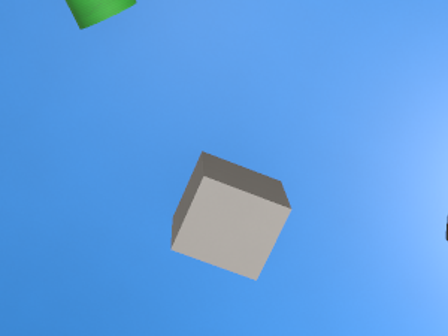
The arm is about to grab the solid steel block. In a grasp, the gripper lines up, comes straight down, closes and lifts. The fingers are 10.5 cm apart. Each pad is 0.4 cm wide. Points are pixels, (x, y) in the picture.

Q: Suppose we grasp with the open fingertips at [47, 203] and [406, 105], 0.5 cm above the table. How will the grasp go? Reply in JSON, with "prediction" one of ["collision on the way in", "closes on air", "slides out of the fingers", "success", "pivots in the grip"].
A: {"prediction": "slides out of the fingers"}
